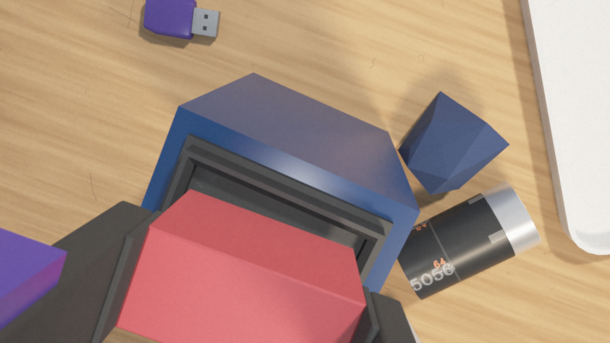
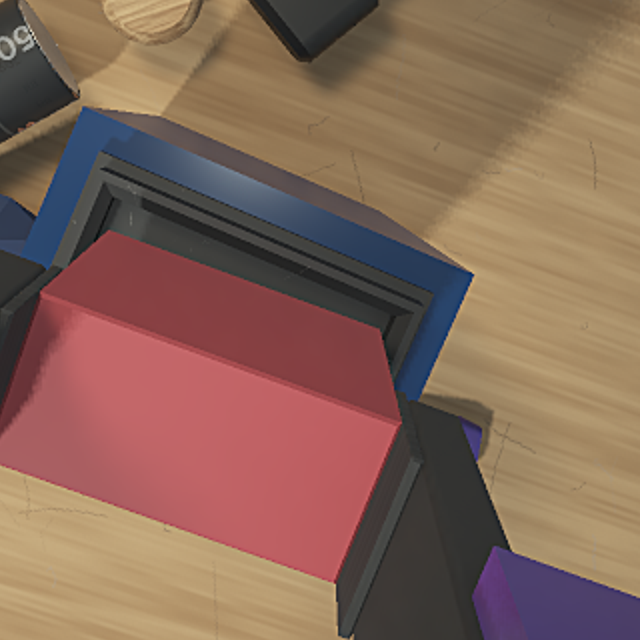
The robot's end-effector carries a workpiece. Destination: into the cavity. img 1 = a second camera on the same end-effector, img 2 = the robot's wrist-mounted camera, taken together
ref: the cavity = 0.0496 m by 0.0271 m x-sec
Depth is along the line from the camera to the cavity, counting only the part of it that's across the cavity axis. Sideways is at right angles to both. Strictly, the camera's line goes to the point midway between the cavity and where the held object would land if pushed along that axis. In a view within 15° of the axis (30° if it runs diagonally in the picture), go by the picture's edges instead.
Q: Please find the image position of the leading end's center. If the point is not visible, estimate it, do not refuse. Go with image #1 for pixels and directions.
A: [258, 256]
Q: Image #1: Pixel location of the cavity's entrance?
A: [261, 249]
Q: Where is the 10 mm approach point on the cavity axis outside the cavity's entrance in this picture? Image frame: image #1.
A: [255, 263]
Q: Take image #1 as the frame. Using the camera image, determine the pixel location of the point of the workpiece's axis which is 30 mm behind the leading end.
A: [244, 300]
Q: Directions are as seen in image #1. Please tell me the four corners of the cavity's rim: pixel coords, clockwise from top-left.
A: [192, 166], [367, 242], [325, 327], [157, 255]
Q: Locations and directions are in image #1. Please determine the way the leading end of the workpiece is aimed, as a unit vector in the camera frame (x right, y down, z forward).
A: [0.01, -0.15, 0.99]
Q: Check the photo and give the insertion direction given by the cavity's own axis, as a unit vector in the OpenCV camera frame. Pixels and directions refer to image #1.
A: [0.07, -0.23, 0.97]
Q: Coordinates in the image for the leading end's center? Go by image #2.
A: [221, 342]
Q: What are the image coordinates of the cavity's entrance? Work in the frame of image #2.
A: [222, 336]
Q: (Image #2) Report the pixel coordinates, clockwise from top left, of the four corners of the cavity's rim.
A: [110, 197], [398, 319], [330, 471], [44, 353]
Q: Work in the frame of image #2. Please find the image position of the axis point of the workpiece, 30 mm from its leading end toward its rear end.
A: [199, 414]
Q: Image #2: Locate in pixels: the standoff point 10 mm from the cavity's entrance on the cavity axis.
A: [220, 350]
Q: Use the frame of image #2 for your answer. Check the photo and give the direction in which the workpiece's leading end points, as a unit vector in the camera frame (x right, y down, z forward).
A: [0.01, -0.15, 0.99]
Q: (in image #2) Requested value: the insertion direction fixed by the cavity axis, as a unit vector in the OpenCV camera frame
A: [-0.05, -0.07, 1.00]
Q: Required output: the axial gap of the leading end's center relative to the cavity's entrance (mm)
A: 5 mm
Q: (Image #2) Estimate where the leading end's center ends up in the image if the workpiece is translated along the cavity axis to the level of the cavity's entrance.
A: [222, 335]
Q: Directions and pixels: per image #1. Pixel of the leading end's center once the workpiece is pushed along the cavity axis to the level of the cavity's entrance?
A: [260, 249]
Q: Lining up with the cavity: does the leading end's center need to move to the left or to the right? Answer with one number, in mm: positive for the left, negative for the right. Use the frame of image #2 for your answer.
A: 0
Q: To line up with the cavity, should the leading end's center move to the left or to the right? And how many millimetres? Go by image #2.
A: 0 mm
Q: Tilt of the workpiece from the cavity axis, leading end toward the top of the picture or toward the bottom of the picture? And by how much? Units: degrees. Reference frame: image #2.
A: up, 5°
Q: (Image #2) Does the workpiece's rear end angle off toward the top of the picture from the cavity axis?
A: no
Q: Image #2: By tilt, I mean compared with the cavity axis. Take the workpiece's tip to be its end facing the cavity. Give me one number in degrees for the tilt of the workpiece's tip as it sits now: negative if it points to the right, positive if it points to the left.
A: -3°
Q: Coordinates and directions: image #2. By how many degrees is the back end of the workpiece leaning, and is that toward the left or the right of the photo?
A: 3°, toward the left.
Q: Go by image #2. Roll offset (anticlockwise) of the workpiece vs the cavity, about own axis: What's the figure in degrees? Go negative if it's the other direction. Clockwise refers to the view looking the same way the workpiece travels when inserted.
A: 3
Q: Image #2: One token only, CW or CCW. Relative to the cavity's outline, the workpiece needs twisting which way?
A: CW
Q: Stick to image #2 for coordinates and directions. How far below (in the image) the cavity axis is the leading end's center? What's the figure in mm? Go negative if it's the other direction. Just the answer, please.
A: 0
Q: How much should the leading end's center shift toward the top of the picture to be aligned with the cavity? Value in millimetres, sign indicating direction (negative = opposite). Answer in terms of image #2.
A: 0
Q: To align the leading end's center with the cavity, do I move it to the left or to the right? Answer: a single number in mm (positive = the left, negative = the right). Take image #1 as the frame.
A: 0
